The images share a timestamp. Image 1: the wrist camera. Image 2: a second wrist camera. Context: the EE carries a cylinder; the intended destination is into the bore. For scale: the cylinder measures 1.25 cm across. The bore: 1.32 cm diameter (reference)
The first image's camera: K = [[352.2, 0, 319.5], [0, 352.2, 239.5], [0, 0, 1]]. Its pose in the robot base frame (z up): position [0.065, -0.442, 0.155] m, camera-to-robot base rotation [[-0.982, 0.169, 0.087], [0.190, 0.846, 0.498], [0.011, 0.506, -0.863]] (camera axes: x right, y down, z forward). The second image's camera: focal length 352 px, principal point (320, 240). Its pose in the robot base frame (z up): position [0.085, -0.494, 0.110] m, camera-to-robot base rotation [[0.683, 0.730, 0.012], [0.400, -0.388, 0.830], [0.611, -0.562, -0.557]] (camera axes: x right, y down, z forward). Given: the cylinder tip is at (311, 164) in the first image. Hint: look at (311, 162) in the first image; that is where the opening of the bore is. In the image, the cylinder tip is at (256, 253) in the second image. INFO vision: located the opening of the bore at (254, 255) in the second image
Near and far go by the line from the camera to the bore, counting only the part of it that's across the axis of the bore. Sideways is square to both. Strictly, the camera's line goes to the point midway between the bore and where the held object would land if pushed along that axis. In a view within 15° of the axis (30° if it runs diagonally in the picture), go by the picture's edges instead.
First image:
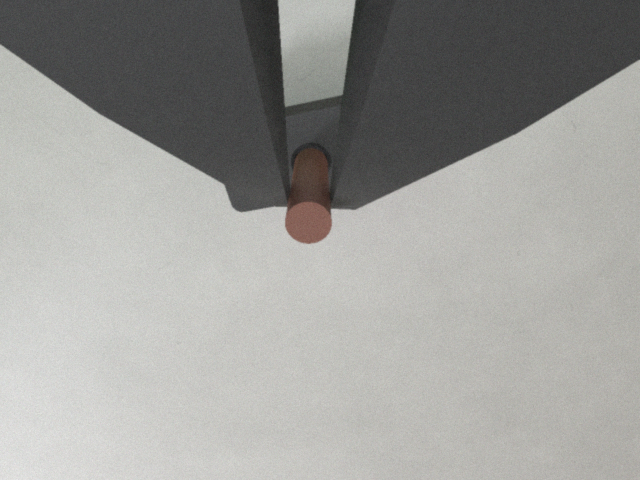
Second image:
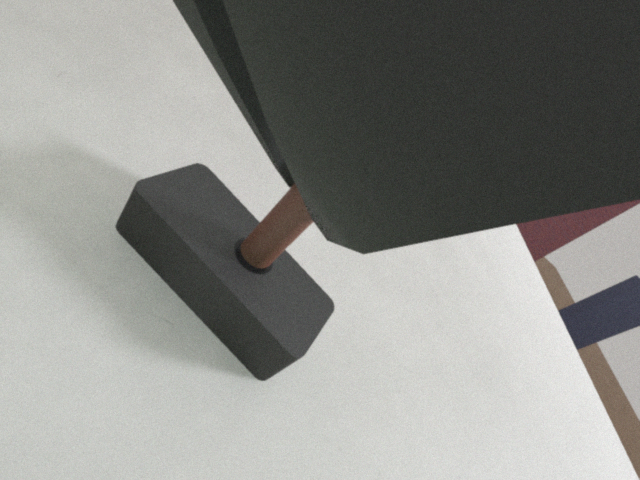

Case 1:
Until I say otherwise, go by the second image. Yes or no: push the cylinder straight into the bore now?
Yes. It's lined up and straight, so push it straight in.
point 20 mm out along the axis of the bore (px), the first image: (310, 181)
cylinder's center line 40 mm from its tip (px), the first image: (309, 208)
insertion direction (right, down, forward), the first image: [-0.01, -0.51, 0.86]
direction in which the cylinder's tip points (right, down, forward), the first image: [-0.01, -0.50, 0.86]
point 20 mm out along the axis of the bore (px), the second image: (285, 222)
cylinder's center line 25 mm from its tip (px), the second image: (296, 210)
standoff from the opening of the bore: 1.5 mm
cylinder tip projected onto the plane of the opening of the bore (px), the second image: (254, 255)
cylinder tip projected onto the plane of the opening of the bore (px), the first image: (311, 163)
